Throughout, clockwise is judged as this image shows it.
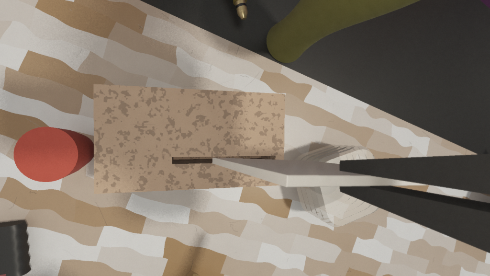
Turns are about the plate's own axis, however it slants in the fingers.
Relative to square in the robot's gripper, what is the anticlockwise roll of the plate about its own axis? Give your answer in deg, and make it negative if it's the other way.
-3
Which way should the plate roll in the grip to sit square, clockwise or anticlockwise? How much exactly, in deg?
anticlockwise, 3°
